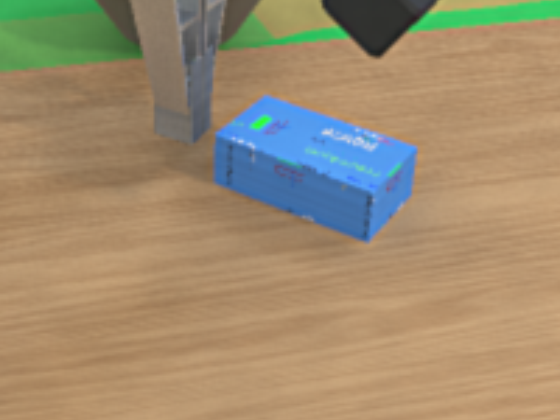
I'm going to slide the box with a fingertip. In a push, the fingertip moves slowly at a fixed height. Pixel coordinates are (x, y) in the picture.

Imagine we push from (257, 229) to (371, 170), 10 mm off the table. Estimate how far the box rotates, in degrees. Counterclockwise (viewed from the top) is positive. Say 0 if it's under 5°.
48
